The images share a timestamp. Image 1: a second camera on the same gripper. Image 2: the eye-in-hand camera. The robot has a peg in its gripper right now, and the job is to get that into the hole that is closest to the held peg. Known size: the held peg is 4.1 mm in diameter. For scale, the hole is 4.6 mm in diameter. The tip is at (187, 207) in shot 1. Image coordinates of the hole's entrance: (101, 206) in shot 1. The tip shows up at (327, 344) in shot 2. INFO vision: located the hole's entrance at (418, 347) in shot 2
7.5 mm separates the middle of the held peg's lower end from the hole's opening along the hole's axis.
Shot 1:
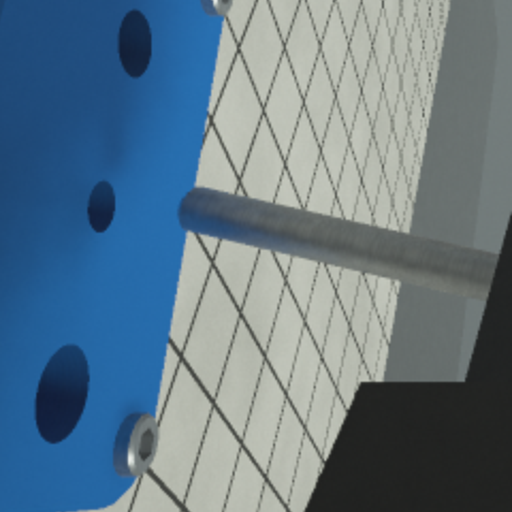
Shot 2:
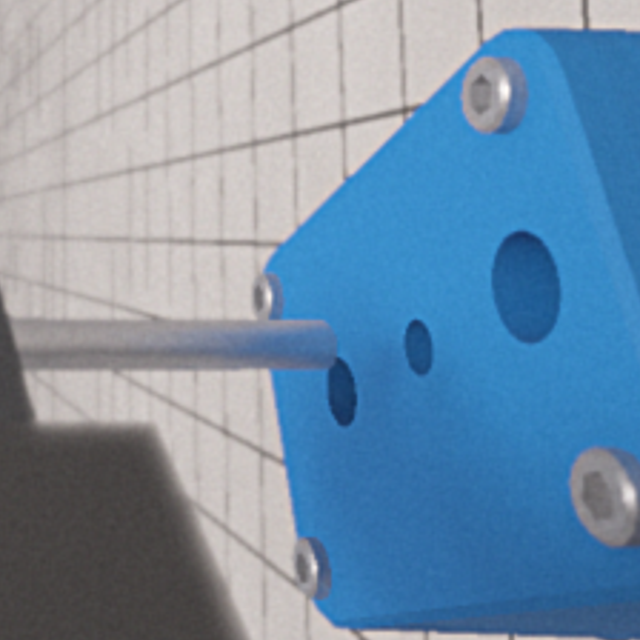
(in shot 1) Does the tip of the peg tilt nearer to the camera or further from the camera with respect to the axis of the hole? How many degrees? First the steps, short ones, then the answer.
If it were straight, the peg would be seen about 67° from end-on
It's seen about 59° from end-on
Its rear end leans 67 - 59 = 8° nearer to the camera, so its tip points further from the camera
Answer: 8° further
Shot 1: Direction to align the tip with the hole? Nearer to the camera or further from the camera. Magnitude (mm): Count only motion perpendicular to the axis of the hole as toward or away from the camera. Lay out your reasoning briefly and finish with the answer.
Shot 1: tip at (187, 207), hole at (101, 206)
Shot 2: tip at (327, 344), hole at (418, 347)
Let g be the gap along the axis, d the offset away from shot 1's camera, and s the offset downward in shot 1
s ≈ 0.0 mm
In shot 1 it looks 6.6 mm out along the axis: 0.89 g + 0.46 d = 6.6
In shot 2 it looks 0.0 mm across the axis (down is positive): -0.87 d - 0.5 s = 0.0
Solving: g = 7.4 mm, d = 0.0 mm
Answer: 0.0 mm
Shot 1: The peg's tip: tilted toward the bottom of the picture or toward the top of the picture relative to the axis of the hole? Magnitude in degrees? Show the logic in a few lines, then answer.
Tip at (187, 207)
20 mm back along its center line: (396, 255)
If it were straight, that would be at (412, 208)
The difference has a component of 46.6 px toward the bottom of the picture
At about 11.46 px/mm, that's 46.6 / 11.46 = 4.1 mm
Its rear end leans asin(4.1 / 20) = 12° that way, so its tip points toward the top of the picture
Answer: 12° up
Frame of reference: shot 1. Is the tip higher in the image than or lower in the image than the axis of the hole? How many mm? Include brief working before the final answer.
Tip at (187, 207), hole at (101, 206)
Gap along the axis ≈ 7.5 mm
Pushed straight in, it lands at (101, 206)
Its miss has a component of 0.0 px toward the top of the picture
Scale that way ≈ 11.34 px/mm
Offset = 0.0 / 11.34 = 0.0 mm
Answer: 0.0 mm
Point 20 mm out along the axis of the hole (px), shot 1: (328, 207)
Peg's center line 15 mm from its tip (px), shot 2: (165, 344)
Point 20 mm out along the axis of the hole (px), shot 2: (176, 340)
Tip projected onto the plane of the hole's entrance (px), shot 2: (418, 347)
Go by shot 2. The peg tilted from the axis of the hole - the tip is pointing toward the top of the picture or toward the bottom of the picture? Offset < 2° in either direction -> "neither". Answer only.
neither
